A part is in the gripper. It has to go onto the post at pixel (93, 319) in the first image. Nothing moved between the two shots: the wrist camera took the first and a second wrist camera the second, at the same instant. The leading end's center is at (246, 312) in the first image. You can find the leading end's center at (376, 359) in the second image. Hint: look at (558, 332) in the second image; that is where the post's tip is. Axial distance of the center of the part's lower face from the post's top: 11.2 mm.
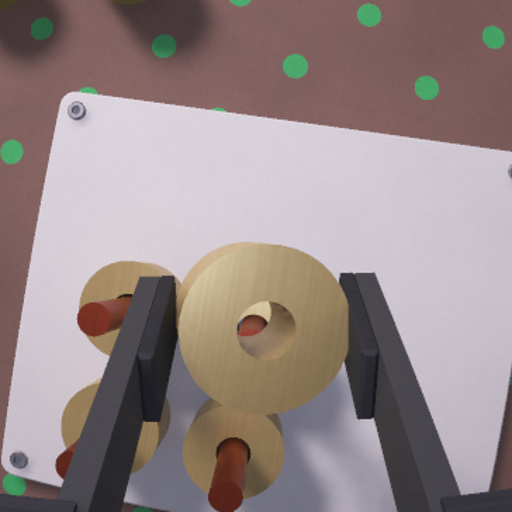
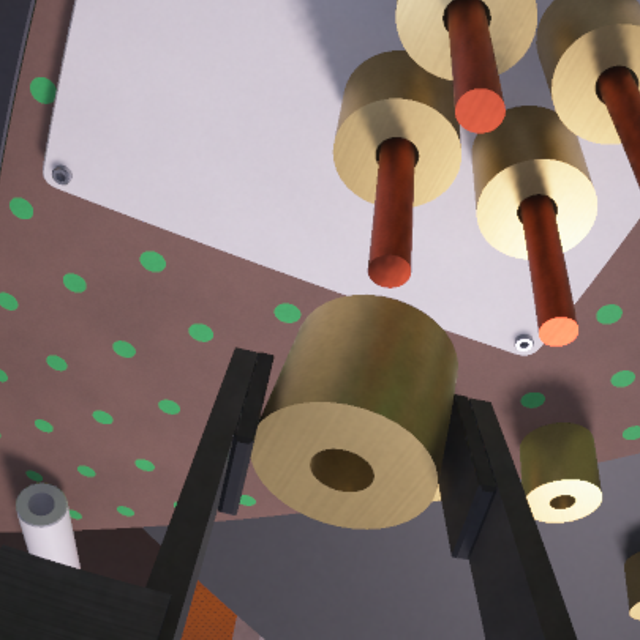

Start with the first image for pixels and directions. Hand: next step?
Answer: Tilt the part's tail end 9 degrees left and 4 degrees up in the image, pivoting on its leading end. Shift the part 28 mm left and 2 mm down in the image. Then push it straight on.
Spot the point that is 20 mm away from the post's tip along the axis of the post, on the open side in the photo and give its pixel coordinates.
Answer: (62, 327)
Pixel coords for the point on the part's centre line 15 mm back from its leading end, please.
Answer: (260, 324)
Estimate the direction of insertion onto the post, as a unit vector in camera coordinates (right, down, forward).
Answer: [0.07, 0.22, 0.97]
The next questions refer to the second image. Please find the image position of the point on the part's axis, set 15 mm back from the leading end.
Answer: (352, 436)
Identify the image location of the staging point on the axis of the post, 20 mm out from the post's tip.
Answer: (573, 433)
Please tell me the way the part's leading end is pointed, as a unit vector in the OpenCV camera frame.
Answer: [0.26, -0.48, 0.84]
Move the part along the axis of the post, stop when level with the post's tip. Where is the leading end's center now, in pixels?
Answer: (380, 305)
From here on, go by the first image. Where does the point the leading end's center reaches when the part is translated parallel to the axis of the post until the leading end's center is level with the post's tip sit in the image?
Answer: (248, 308)
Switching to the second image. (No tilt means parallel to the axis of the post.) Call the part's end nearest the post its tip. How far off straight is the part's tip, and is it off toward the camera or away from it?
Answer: 6°, away from the camera
